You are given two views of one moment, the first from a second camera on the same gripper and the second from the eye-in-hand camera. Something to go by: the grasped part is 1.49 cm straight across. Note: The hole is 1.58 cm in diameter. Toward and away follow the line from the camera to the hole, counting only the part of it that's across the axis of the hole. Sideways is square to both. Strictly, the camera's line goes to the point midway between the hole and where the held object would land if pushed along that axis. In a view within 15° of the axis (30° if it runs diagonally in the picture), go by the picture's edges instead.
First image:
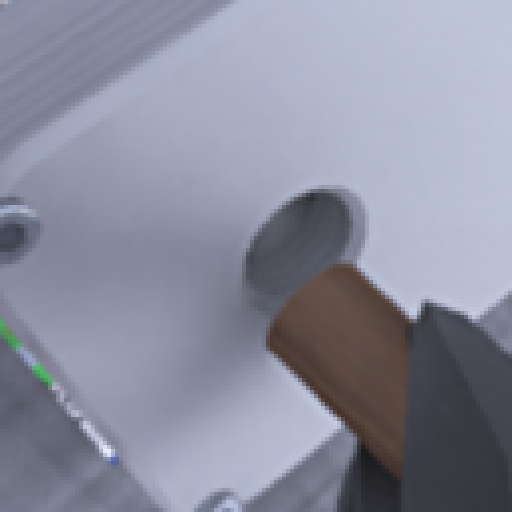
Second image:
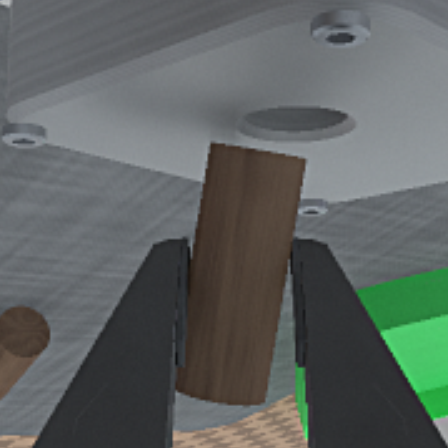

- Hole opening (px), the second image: [295, 125]
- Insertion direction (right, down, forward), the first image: [-0.63, -0.56, 0.53]
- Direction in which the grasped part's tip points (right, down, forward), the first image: [-0.71, -0.66, 0.25]
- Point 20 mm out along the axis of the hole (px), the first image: [407, 344]

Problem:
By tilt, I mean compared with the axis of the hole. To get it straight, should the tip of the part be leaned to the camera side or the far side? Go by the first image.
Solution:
Lean it 17° to the far side.

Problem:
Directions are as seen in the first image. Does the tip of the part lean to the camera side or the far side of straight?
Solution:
It leans to the camera side, by 17°.

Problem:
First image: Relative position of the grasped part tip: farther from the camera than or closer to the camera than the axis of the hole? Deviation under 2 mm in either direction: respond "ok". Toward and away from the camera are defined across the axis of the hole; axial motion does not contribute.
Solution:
Farther

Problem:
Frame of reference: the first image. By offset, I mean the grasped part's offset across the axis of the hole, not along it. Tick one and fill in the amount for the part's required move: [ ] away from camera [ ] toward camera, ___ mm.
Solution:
Toward camera, 3.4 mm
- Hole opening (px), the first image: [306, 252]

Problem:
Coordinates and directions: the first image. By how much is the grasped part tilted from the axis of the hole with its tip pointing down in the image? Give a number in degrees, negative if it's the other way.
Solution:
-1

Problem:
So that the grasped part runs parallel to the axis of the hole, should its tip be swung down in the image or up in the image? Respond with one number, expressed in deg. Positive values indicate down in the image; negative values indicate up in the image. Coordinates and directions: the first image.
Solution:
1
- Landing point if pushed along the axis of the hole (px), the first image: [293, 291]
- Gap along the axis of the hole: 3.8 mm
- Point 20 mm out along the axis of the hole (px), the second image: [297, 255]
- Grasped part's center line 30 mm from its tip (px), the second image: [225, 345]
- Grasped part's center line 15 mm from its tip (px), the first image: [396, 389]
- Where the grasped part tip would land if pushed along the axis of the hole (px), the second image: [258, 126]
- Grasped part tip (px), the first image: [311, 308]
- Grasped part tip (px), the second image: [258, 150]

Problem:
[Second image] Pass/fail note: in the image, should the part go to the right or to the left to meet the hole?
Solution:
To the right

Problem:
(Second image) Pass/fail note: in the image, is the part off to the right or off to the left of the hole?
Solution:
Off to the left

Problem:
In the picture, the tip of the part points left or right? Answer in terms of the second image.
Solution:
right
